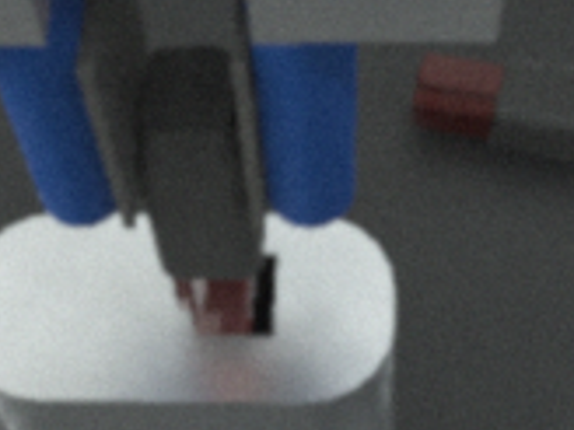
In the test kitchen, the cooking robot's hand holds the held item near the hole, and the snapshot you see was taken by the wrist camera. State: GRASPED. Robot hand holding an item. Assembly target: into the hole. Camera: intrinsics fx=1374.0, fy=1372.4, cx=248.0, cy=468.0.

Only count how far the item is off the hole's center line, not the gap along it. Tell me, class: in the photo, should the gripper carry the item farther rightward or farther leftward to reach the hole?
It should carry it farther rightward.
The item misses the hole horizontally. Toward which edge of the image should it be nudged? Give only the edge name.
right
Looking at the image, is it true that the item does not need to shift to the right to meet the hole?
No
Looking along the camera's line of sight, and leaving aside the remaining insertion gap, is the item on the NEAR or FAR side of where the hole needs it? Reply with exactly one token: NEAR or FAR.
NEAR
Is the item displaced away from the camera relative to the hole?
No
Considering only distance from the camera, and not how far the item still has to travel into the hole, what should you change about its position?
Move it farther from the camera
